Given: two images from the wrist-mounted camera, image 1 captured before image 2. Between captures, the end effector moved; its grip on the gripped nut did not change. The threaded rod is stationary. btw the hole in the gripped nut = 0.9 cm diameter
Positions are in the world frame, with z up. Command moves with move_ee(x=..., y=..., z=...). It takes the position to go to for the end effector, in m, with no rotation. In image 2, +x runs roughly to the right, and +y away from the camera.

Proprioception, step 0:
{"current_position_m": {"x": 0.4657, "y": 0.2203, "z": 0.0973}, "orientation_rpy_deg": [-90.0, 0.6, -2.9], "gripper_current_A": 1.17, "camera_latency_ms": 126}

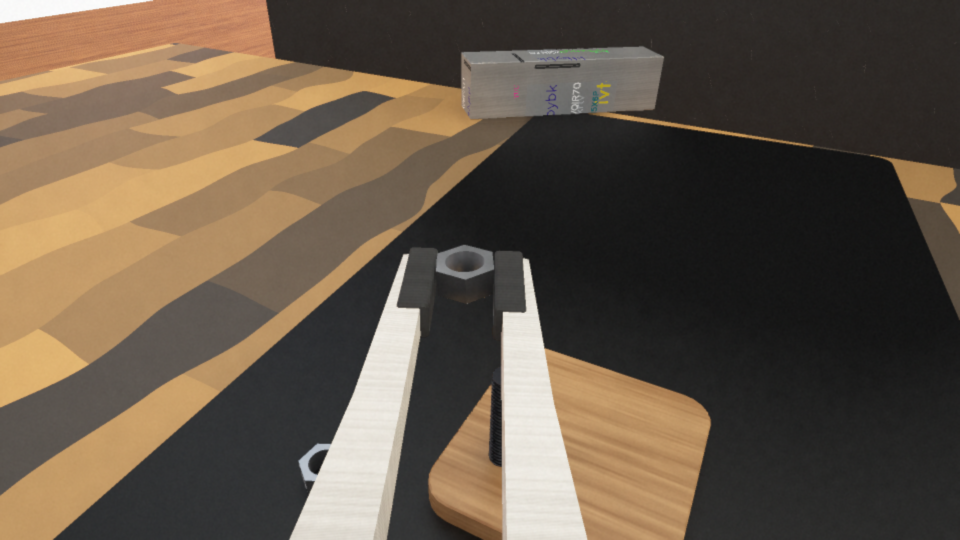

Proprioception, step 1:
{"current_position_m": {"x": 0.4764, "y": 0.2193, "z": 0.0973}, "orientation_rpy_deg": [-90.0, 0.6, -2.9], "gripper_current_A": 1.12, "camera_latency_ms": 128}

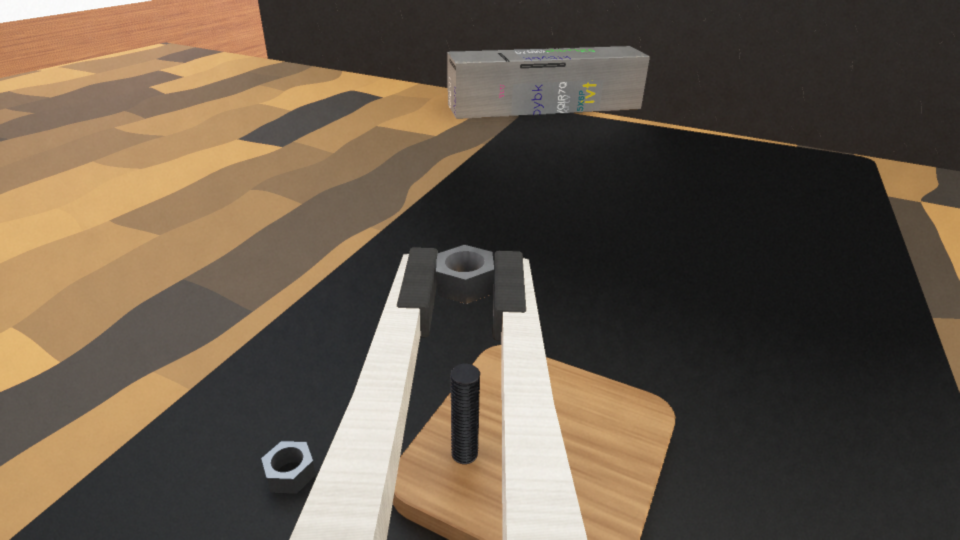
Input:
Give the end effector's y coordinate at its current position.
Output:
0.2193

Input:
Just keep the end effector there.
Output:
move_ee(x=0.4764, y=0.2193, z=0.0973)

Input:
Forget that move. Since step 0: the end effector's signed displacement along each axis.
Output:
{"x": 0.0107, "y": -0.0010, "z": 0.0000}

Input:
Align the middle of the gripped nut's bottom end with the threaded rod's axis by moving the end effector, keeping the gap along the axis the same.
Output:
move_ee(x=0.4765, y=0.2205, z=0.0973)
